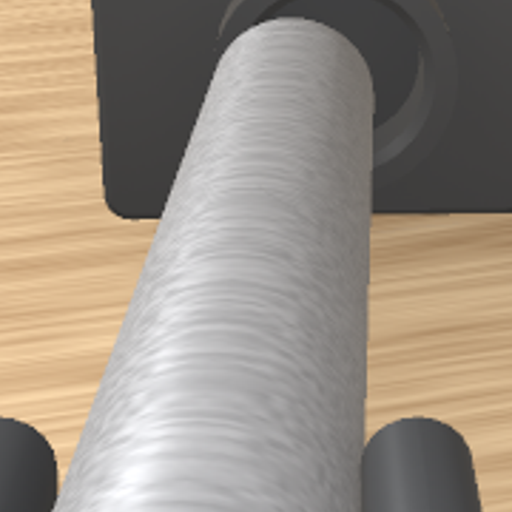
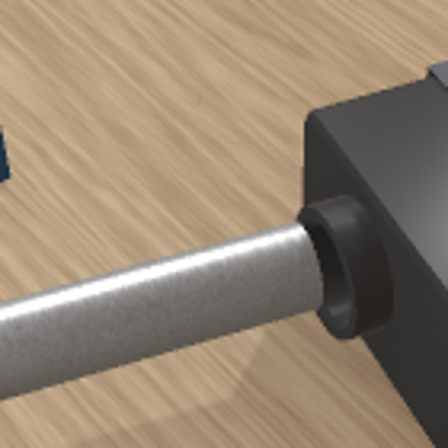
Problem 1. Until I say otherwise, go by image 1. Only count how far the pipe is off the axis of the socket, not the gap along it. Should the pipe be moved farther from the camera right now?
No
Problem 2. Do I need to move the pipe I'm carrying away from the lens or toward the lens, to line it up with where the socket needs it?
I need to move it toward the lens.
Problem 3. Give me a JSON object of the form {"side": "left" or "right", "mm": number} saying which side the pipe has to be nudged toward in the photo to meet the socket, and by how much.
{"side": "right", "mm": 6}
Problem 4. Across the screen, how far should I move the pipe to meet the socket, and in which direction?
6 mm to the right
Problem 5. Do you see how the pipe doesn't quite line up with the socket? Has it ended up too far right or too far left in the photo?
It's ended up too far left.
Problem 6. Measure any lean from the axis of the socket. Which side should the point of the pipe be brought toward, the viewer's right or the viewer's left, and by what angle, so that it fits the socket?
The viewer's left, 3°
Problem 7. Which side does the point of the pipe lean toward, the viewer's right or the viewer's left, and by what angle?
The viewer's right, 3°
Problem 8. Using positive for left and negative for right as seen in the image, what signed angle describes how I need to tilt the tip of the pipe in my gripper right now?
3°
